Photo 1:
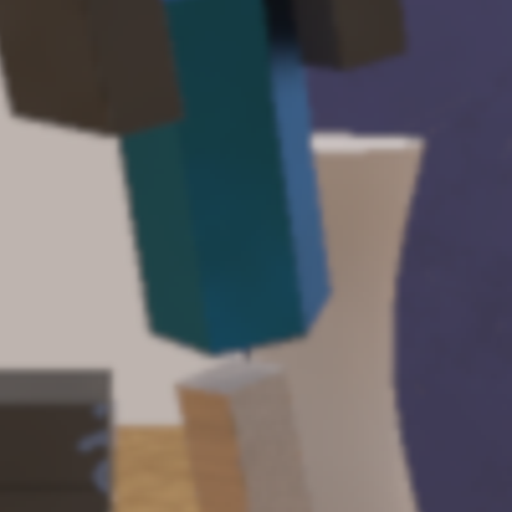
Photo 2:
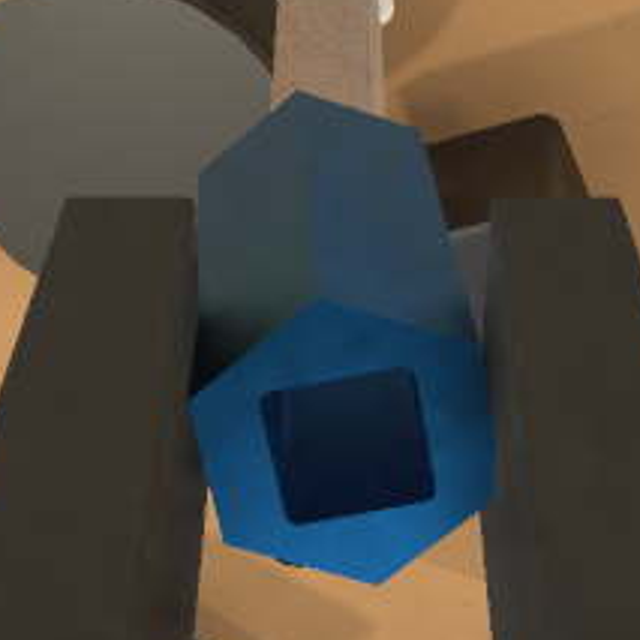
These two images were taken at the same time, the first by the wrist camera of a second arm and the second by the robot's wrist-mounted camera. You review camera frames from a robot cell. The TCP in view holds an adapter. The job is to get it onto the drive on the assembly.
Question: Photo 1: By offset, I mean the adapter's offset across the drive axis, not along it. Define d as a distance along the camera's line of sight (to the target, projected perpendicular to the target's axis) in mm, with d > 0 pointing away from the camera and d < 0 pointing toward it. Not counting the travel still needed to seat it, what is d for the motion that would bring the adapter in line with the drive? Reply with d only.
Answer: 3.2
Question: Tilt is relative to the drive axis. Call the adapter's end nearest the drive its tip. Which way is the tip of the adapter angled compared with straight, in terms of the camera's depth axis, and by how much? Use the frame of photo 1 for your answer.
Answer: Away from the camera, 9.8°
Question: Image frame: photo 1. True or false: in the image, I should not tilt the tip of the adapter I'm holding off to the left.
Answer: True
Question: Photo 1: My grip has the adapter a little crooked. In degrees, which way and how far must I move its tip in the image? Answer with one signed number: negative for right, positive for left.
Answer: -1.9°
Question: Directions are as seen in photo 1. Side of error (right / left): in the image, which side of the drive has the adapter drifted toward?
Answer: Right
